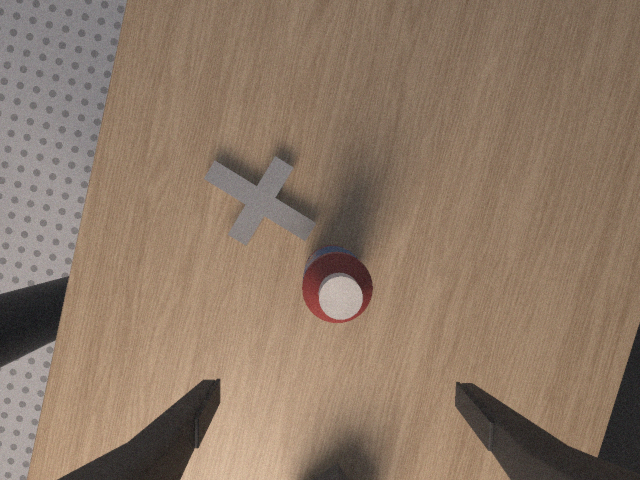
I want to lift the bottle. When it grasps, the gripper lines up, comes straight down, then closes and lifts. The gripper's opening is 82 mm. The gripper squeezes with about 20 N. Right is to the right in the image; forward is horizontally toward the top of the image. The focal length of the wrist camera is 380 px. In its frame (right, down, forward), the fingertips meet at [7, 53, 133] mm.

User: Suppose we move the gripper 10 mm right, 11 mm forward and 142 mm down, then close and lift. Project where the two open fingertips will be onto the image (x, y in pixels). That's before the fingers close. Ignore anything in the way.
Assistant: [281, 282] and [394, 284]

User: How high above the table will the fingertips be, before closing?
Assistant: 74 mm

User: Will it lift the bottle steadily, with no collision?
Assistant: Yes
